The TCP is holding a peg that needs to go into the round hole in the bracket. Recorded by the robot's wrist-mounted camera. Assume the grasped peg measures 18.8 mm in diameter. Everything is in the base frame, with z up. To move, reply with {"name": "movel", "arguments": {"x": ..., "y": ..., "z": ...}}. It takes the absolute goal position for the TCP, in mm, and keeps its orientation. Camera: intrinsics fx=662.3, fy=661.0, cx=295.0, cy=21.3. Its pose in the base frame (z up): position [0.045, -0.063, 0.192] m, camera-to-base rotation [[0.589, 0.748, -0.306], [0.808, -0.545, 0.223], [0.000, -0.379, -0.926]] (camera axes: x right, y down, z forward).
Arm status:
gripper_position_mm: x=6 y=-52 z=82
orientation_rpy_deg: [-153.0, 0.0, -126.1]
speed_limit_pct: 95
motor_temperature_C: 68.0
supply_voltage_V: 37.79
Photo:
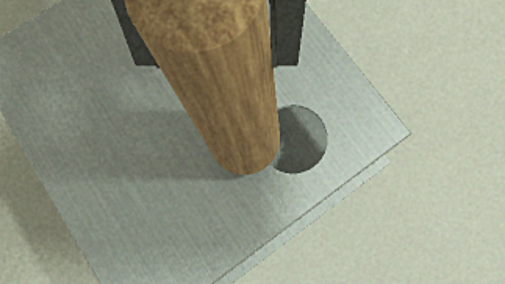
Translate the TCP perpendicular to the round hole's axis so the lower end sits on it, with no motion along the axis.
{"name": "movel", "arguments": {"x": 12, "y": -40, "z": 82}}
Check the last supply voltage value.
37.79 V
